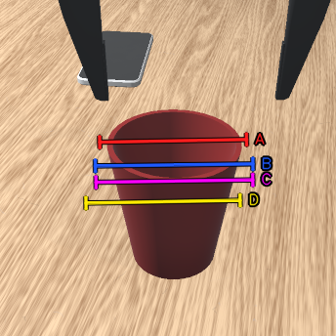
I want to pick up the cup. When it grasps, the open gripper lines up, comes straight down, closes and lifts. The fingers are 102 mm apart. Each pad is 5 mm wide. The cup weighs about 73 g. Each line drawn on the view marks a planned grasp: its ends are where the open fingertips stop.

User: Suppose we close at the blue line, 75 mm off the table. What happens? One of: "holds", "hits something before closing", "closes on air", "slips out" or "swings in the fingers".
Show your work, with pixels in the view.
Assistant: Open fingertips: (95, 166) and (252, 163)
Way in: clear.
The fingers overlap it by 18 mm from their tips.
Width at the pads: 82 mm
Once gripped, the pads press on it head-on.
Weight: about 73 g
Center of mass: (174, 203), 6 mm horizontally from the middle of where it's gripped
The pads can hold that.
Answer: holds
